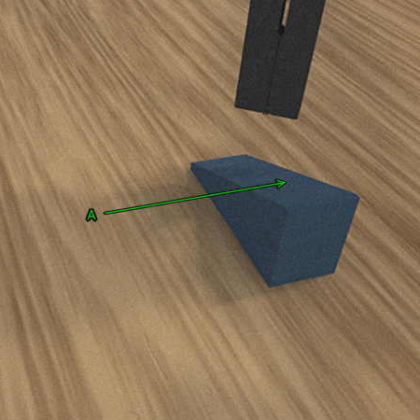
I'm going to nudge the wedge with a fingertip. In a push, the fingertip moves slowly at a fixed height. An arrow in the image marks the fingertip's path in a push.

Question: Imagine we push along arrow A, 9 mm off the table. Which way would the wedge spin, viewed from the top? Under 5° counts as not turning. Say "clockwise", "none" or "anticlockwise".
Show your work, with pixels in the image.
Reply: The push goes from (104, 213) to (284, 182).
In the image, it goes mostly right.
The center of mass is at (272, 208).
The push's line passes above the center of mass.
Pushing right, above the center of mass, turns it clockwise.
Answer: clockwise
